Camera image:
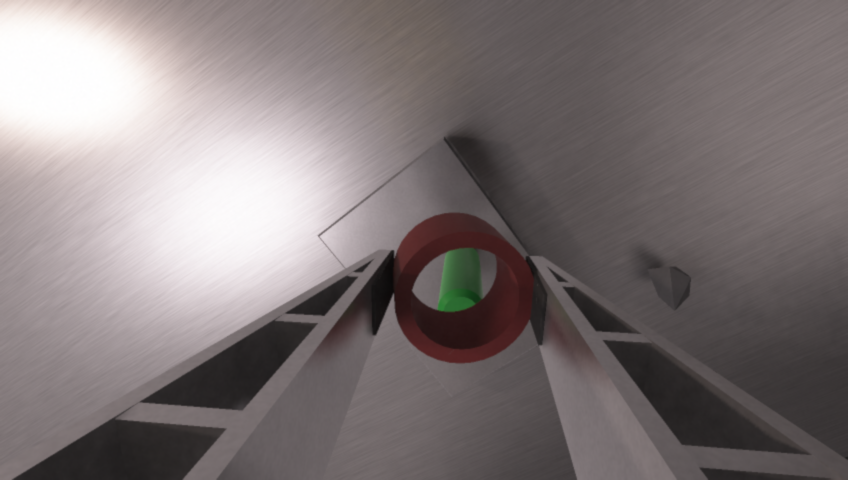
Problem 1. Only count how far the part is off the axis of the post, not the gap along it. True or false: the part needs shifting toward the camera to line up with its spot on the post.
False
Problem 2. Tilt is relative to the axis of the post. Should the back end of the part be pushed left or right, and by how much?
Left, 10°
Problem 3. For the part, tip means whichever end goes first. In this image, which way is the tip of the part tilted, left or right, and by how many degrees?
Left, 10 degrees
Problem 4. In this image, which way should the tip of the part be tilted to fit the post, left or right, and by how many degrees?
Right, 10 degrees
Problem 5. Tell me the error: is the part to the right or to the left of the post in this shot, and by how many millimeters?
To the left, 3.2 millimeters
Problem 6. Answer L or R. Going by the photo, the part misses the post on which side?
L
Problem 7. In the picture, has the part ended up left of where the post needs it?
Yes
